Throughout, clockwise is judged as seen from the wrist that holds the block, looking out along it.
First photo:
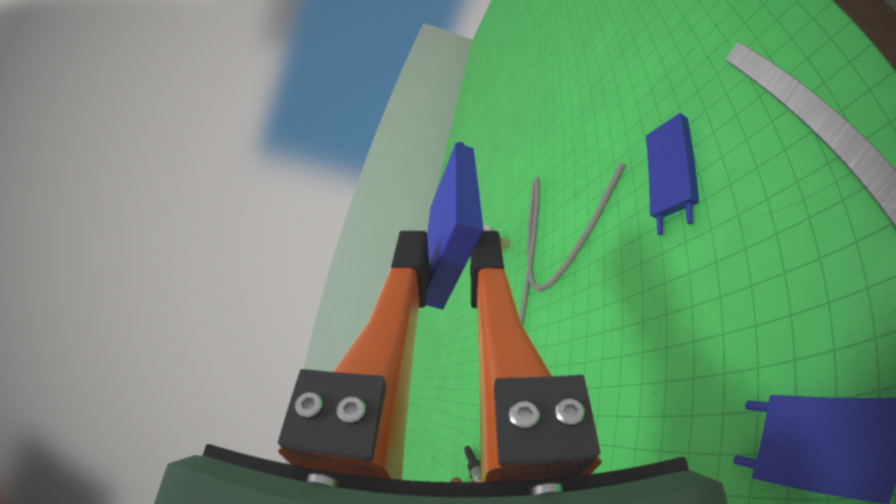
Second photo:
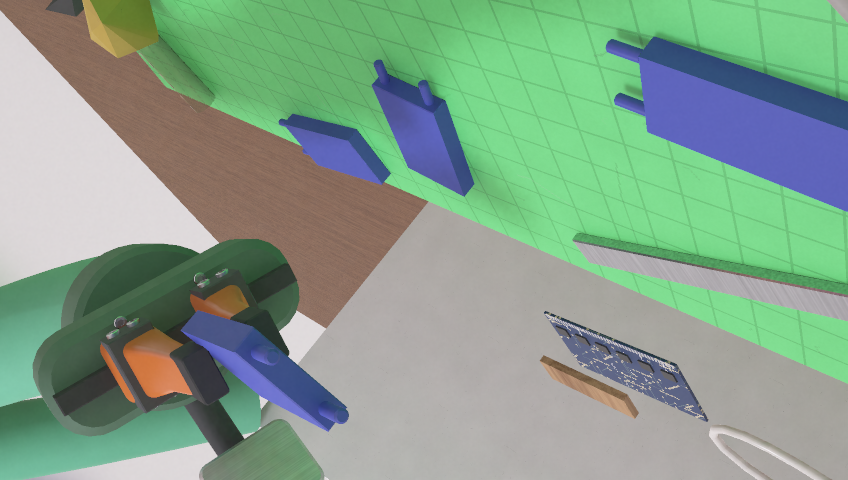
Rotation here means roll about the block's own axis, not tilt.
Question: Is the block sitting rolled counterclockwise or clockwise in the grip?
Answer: Clockwise
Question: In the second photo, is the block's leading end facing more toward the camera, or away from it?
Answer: Toward
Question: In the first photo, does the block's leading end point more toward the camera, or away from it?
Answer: Away
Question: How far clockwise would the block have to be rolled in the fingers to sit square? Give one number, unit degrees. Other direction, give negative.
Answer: -21
